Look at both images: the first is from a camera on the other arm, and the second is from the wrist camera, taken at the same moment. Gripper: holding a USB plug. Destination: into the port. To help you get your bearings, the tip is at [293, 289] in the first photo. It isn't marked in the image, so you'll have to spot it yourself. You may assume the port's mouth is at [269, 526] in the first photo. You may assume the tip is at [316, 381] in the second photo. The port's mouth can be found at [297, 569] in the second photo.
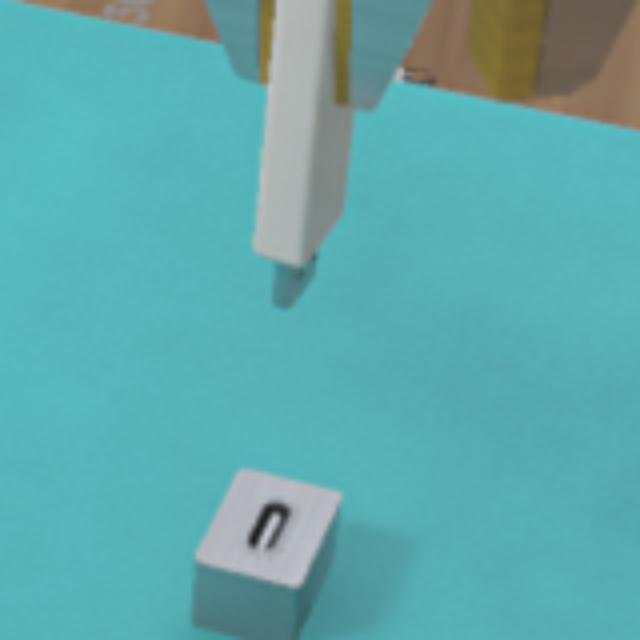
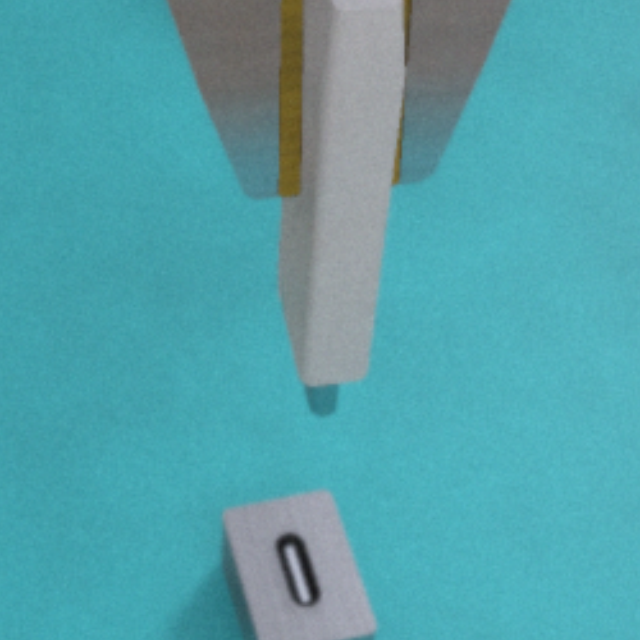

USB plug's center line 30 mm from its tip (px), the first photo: [318, 39]
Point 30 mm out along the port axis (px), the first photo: [292, 303]
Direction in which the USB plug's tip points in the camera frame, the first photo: [0.00, 0.81, 0.59]
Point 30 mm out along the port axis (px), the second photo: [314, 391]
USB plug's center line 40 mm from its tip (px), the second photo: [348, 36]
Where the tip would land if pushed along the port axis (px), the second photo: [298, 570]
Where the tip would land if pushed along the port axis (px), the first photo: [268, 525]
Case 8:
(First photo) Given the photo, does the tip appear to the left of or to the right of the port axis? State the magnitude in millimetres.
Left, 0.1 mm
